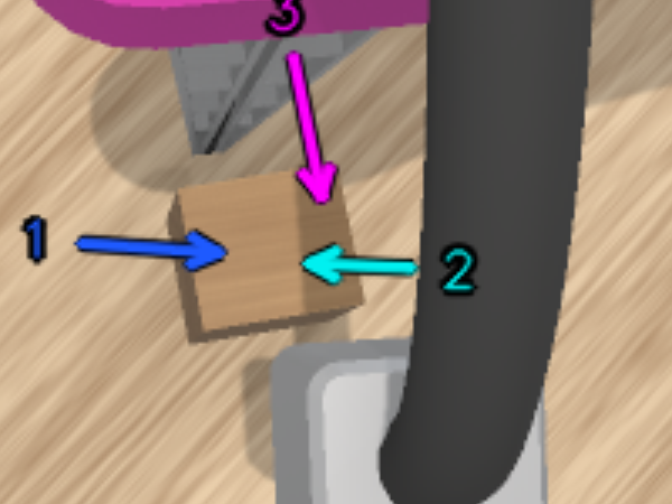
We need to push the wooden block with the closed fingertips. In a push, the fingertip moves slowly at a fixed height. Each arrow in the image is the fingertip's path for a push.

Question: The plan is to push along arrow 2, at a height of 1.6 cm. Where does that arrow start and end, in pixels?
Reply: From (411, 267) to (309, 263)

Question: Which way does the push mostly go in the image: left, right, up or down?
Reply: left

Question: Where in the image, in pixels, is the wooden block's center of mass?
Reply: (258, 258)

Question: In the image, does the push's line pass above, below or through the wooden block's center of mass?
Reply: Through it

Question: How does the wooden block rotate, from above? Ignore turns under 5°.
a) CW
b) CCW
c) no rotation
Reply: c
